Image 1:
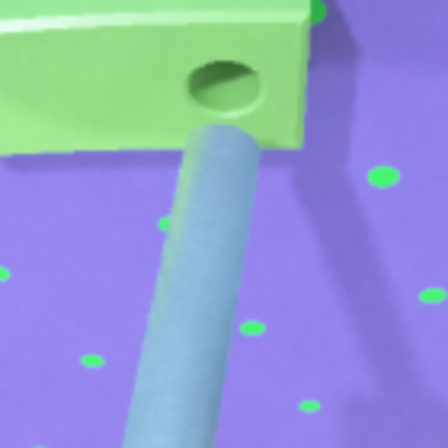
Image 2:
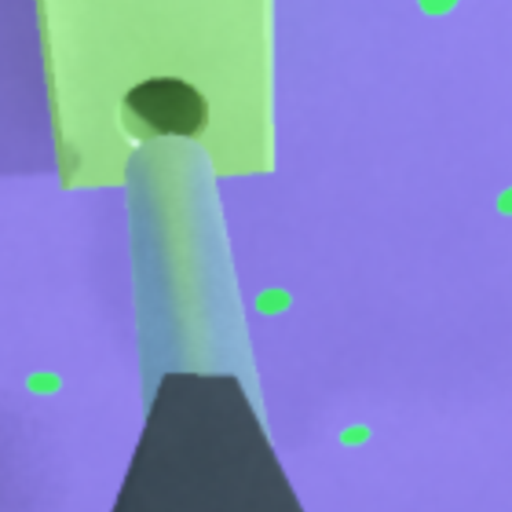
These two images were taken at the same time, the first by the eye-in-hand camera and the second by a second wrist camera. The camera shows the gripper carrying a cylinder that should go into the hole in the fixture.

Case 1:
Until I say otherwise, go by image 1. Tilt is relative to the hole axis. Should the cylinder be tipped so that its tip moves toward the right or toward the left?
Its tip should move toward the left.

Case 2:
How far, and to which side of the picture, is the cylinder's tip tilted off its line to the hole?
7° to the right
